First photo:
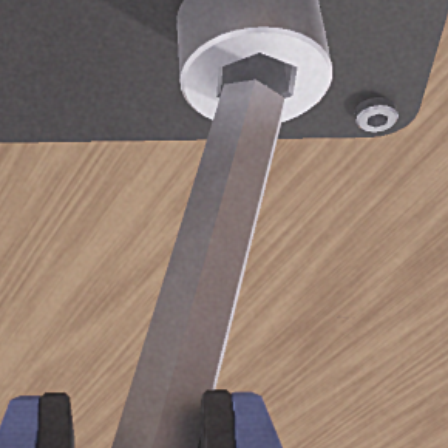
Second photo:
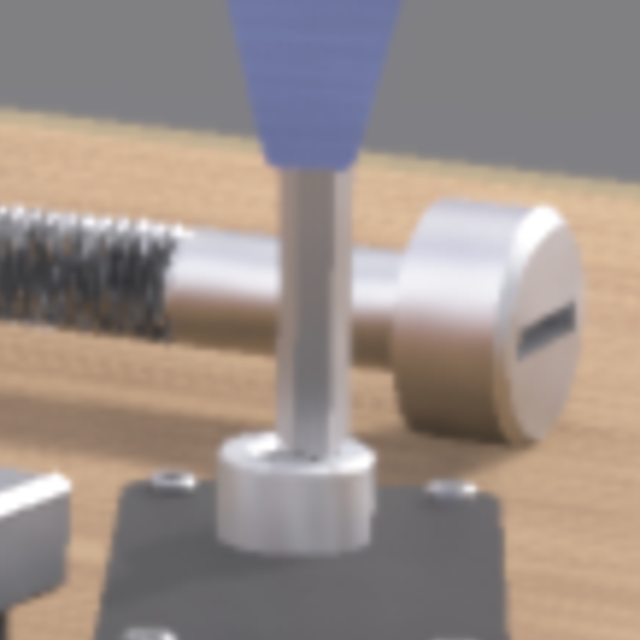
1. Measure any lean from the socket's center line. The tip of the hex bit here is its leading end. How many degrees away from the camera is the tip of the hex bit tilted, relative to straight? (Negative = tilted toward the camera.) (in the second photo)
18°
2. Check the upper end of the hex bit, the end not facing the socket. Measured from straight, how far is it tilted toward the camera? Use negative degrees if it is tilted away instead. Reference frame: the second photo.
18°
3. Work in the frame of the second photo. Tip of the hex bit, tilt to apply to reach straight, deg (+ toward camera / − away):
18°
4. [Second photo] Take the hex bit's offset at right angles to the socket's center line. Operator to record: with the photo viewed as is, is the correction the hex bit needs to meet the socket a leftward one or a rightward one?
Leftward
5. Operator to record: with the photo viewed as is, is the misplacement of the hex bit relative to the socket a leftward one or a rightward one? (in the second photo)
Rightward
